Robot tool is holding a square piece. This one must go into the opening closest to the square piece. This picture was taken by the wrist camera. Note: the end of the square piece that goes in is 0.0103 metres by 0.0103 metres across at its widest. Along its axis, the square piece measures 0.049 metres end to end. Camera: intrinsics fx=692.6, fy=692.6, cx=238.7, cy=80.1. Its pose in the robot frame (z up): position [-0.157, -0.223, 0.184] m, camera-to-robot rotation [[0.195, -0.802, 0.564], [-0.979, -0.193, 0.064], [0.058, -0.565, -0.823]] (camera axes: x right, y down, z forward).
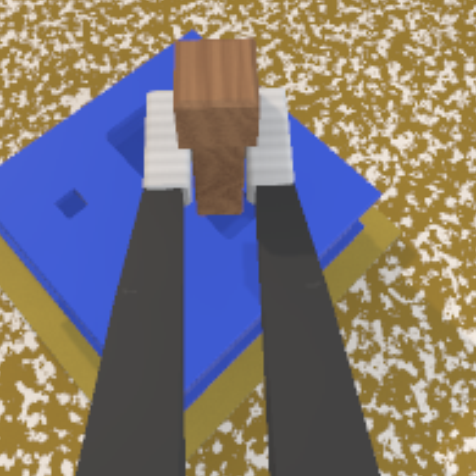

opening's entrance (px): [229, 208]
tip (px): [219, 194]
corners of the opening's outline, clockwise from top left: [195, 207], [230, 178], [264, 210], [229, 241]
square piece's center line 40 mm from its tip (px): [216, 99]
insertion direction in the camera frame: [-0.06, 0.56, 0.82]
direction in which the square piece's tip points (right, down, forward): [-0.01, 0.57, 0.82]
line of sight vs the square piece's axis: 25 degrees
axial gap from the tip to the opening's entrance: 10.2 mm
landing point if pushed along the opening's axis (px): [217, 212]
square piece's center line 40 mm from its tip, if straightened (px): [226, 99]

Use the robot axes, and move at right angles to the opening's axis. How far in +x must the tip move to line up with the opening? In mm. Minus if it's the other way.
1.5

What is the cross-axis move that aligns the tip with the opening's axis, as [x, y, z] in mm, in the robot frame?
[1.5, -2.7, 0.0]

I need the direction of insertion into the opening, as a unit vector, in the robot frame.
[0.00, 0.00, -1.00]

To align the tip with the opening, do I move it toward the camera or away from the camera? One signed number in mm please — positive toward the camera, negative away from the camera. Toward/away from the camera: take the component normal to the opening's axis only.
-1.1

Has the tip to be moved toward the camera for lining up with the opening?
no
